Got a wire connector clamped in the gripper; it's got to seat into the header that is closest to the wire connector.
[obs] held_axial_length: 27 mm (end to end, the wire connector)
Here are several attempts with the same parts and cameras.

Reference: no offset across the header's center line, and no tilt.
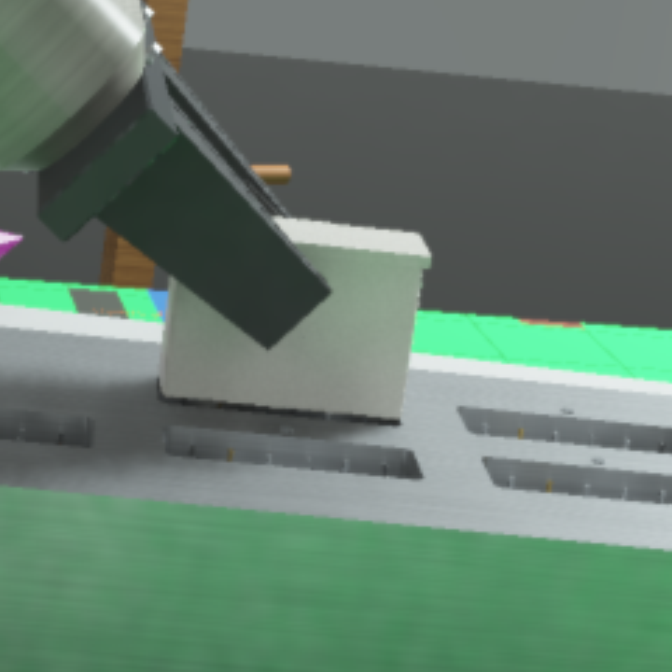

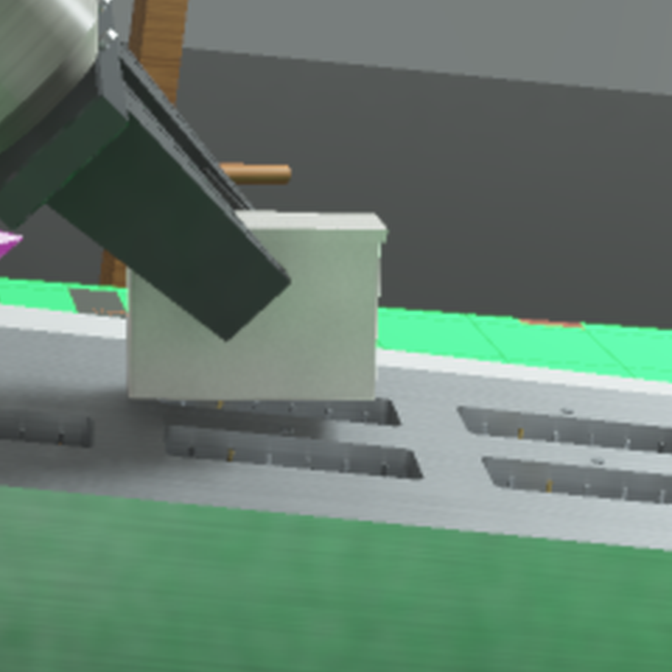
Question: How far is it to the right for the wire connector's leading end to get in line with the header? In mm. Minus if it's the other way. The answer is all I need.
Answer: 4.8

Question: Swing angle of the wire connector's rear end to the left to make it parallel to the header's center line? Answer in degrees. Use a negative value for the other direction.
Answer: -6

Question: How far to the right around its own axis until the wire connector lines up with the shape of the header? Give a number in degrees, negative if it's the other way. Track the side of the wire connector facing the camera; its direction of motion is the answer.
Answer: 0

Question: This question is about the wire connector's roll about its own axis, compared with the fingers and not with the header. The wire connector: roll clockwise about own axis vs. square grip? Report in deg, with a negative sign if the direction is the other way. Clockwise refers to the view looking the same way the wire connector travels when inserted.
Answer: 0

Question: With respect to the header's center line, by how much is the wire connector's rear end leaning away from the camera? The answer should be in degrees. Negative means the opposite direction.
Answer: 4
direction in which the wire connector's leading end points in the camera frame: [-0.03, 0.99, 0.12]

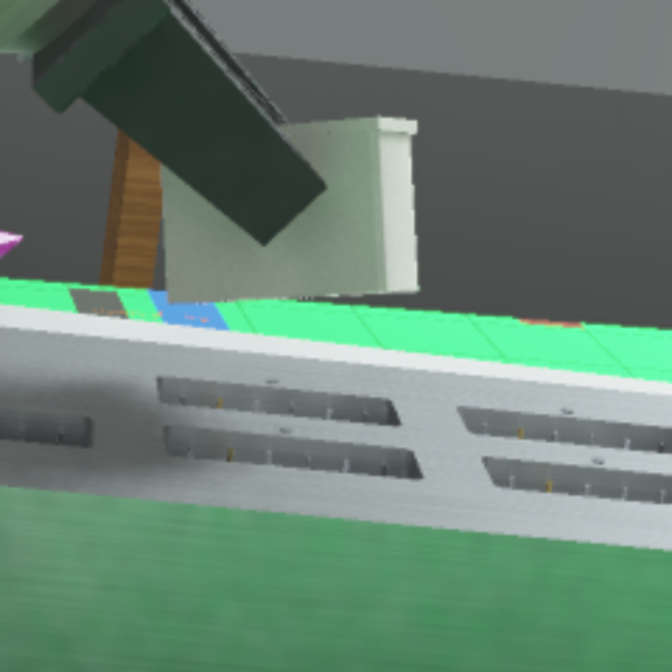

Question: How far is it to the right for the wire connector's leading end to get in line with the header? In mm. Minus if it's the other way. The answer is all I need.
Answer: 0.0

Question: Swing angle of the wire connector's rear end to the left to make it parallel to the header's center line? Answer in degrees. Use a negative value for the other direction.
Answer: -11

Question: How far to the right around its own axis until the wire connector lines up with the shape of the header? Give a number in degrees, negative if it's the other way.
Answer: 31

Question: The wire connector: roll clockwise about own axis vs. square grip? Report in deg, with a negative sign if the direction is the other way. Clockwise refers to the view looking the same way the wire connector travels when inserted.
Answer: 30

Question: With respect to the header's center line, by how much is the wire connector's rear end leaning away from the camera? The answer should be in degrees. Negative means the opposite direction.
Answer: 15
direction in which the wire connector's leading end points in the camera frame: [0.05, 1.00, -0.08]

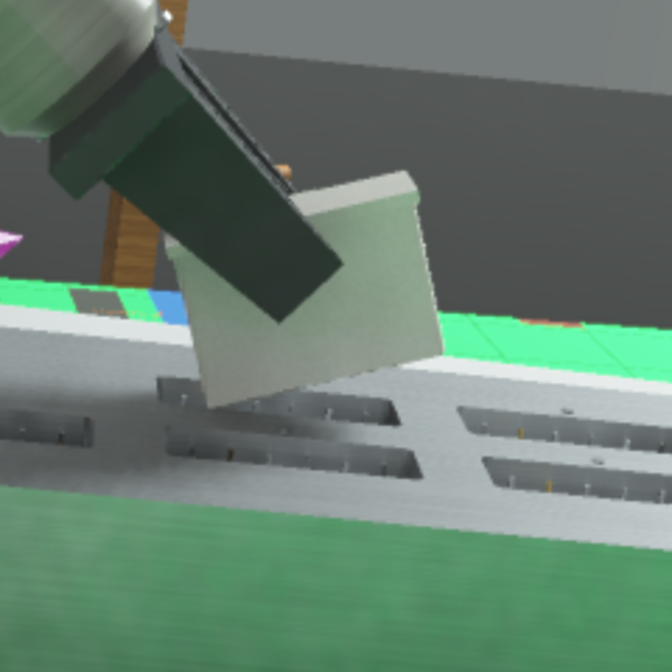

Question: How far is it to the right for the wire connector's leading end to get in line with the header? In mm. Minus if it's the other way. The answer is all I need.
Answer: -6.6

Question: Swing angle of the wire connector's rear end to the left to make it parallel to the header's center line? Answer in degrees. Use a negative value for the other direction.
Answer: -19

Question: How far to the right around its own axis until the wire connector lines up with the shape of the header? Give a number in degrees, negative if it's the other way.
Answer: 0

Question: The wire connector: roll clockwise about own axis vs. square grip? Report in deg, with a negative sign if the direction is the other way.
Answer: 0

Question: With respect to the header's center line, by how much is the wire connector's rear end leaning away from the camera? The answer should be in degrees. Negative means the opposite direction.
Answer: -2
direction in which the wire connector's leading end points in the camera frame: [0.21, 0.96, 0.20]

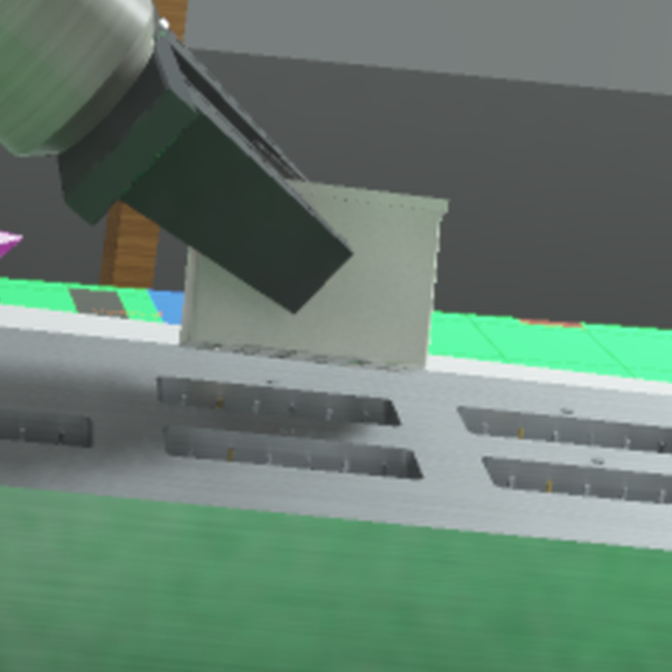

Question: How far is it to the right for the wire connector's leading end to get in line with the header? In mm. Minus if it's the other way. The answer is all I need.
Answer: -2.9

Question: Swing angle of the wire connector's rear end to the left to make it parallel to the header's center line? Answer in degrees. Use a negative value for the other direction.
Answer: -2

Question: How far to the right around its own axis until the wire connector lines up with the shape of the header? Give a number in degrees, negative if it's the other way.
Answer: -2

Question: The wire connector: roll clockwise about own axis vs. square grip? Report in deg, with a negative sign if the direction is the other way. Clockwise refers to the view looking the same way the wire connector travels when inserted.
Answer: 0

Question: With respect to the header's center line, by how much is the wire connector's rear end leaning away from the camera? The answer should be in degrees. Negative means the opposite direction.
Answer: 21
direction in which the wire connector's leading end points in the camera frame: [-0.10, 0.98, -0.18]
